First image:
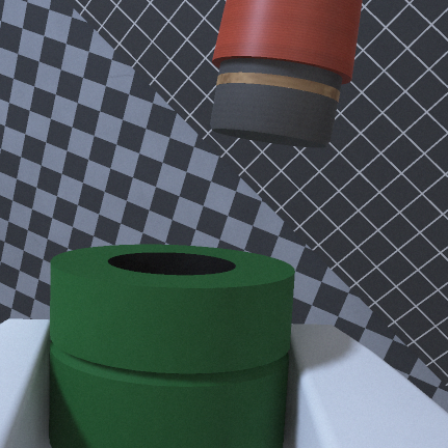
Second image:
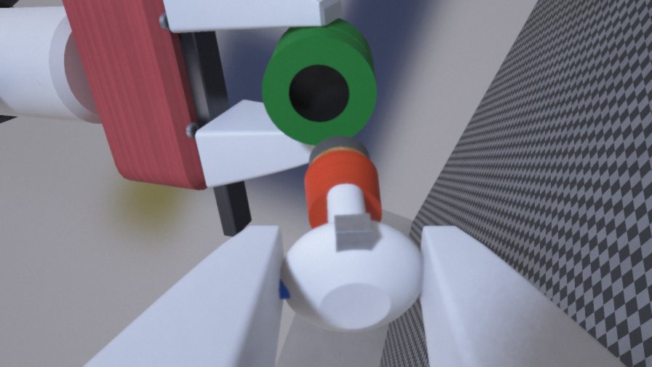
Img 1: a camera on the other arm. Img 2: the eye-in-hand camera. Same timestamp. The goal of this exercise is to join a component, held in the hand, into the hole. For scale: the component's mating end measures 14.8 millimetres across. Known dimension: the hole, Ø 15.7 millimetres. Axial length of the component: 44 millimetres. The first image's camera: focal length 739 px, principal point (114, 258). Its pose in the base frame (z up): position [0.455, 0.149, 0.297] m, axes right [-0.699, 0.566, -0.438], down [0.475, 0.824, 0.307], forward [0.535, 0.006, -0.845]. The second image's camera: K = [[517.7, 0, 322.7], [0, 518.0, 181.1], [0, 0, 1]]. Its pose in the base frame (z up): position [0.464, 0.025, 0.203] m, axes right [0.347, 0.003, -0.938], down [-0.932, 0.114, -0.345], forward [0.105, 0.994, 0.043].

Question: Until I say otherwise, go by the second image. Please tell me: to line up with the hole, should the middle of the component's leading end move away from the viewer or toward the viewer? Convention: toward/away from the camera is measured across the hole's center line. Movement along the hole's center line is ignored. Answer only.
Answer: toward

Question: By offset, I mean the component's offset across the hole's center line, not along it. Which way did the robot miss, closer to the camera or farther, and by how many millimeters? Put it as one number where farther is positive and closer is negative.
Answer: +10.5 mm

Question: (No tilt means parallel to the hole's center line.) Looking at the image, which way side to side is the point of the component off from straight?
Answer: Left

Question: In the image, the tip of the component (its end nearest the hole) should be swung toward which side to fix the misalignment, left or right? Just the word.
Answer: right

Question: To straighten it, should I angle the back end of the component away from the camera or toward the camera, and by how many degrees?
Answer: Toward the camera, 7 degrees
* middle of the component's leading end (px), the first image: (268, 138)
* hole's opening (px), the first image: (171, 262)
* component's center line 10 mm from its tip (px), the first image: (283, 57)
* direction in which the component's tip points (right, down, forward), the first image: [-0.16, 0.98, 0.11]
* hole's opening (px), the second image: (319, 94)
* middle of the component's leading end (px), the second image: (339, 160)
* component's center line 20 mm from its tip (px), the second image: (345, 214)
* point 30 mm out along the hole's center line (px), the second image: (311, 146)
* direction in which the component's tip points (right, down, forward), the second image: [-0.04, -0.61, 0.79]
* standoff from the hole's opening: 15.4 mm
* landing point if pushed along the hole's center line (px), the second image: (340, 133)
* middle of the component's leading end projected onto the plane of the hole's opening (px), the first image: (261, 259)
